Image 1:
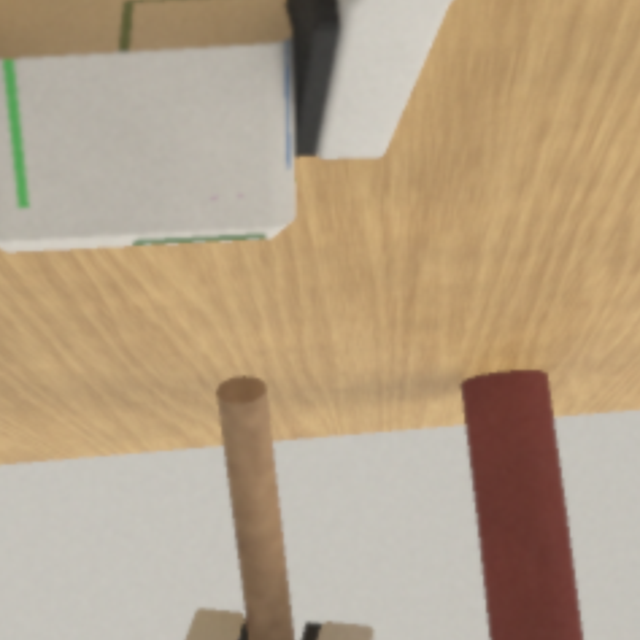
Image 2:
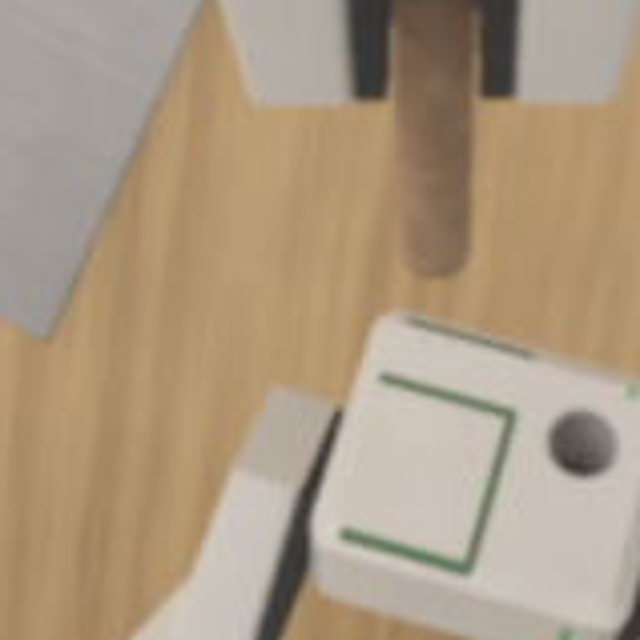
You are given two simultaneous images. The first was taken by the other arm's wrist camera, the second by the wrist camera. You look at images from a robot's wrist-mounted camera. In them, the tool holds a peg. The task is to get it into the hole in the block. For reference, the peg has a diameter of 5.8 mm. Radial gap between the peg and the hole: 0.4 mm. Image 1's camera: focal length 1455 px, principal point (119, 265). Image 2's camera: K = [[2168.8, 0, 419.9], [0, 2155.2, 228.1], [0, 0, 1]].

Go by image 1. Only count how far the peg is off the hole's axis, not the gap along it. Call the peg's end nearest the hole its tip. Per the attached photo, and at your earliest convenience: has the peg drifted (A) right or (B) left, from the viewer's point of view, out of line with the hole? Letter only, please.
A
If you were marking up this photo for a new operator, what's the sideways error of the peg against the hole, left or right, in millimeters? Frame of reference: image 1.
Right, 17.2 mm
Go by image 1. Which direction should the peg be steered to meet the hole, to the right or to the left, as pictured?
It should be steered to the left.
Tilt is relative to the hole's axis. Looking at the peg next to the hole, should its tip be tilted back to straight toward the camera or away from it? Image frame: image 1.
Its tip should be tilted back away from the camera.
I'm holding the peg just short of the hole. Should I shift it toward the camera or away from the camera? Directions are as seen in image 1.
I should shift it toward the camera.
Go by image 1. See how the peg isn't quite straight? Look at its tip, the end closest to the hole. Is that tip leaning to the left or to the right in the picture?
Left
